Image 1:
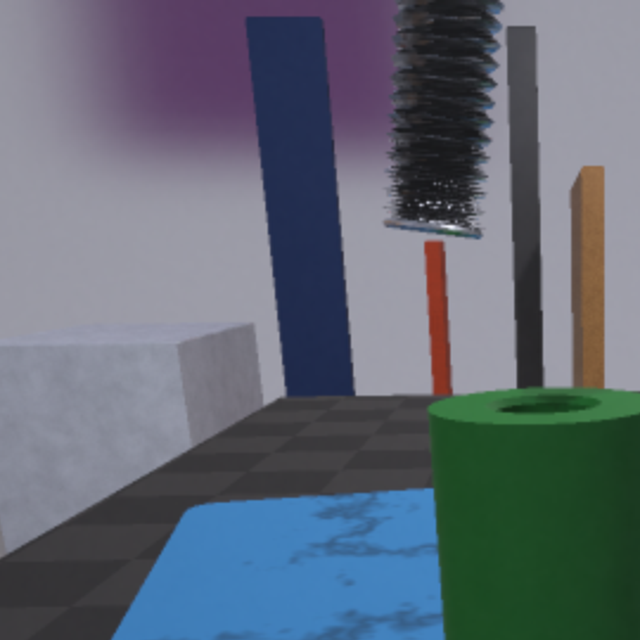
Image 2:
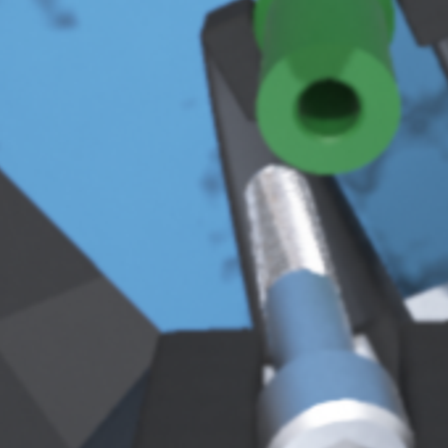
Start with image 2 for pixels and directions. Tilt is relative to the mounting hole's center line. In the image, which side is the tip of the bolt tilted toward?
Left
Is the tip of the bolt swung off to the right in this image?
No.
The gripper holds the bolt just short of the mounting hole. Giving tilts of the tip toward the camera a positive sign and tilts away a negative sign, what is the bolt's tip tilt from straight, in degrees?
-4°
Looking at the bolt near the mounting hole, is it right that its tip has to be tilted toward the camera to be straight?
Yes
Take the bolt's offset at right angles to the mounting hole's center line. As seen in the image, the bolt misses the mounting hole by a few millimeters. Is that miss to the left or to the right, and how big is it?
To the left, 4.9 mm
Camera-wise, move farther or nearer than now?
Nearer
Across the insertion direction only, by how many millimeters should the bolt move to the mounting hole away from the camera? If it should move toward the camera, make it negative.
-3.8 mm
